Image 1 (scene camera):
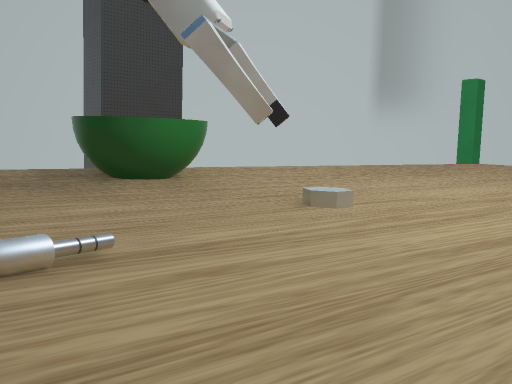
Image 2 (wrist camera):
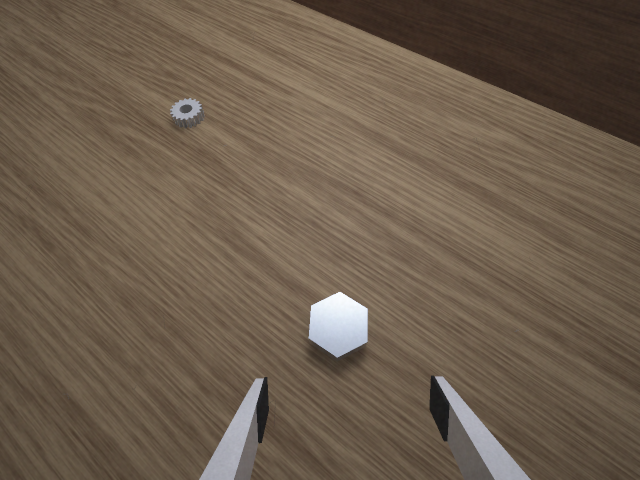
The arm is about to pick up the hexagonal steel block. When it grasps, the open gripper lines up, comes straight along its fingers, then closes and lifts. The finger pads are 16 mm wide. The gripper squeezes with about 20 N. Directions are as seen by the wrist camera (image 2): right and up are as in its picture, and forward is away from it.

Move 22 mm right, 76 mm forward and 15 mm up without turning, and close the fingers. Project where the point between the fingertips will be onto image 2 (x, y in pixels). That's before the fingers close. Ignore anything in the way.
(373, 316)

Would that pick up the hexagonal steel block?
No.
